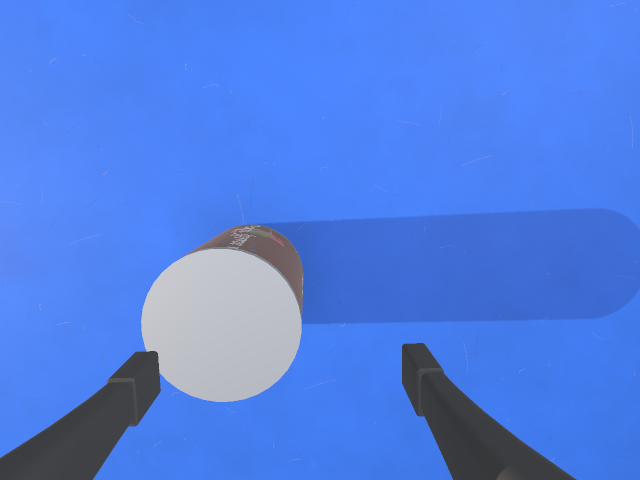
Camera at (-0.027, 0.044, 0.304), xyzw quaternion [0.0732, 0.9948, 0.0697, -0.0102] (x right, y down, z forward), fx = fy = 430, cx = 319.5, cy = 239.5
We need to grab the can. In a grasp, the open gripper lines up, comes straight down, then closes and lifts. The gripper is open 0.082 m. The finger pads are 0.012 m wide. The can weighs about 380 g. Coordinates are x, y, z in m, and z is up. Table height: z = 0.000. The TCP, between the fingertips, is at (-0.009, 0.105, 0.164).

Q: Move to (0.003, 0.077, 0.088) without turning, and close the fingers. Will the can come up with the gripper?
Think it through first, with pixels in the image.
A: Open fingertips: (176, 255) and (339, 251)
Their height above the table: 0.088 m
Way in: a finger hits the can at (160, 278).
Answer: No.
